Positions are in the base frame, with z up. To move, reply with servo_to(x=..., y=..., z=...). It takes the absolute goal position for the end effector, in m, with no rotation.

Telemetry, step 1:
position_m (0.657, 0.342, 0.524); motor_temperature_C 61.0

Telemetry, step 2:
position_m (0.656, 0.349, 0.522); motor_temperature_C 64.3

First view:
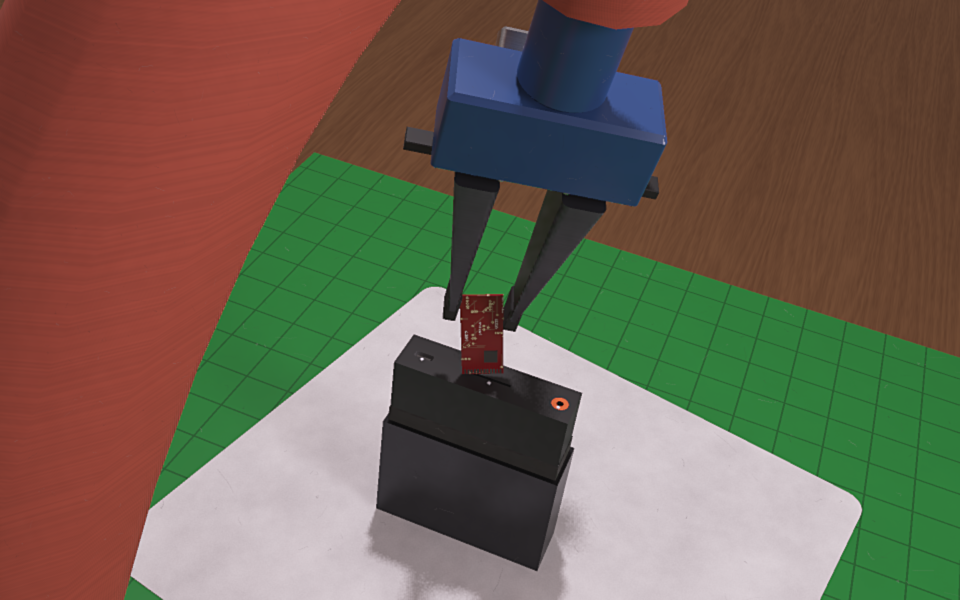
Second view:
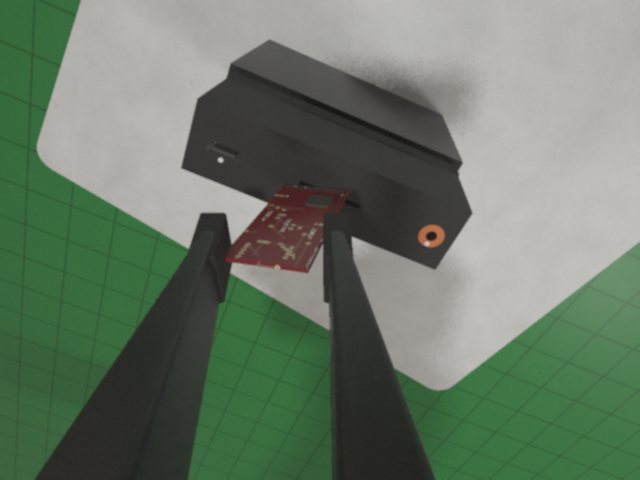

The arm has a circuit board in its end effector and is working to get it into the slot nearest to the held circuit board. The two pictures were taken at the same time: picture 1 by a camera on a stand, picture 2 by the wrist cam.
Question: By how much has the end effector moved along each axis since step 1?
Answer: (-0.001, 0.007, -0.002)
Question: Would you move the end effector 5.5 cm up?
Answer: servo_to(x=0.656, y=0.349, z=0.577)
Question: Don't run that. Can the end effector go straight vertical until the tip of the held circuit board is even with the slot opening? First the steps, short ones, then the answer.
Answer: Now at (0.656, 0.349, 0.522)
Move by (0.000, 0.000, -0.002)
x: 0.656 + 0.000 = 0.656
y: 0.349 + 0.000 = 0.349
z: 0.522 - 0.002 = 0.520
Final answer: servo_to(x=0.656, y=0.349, z=0.520)
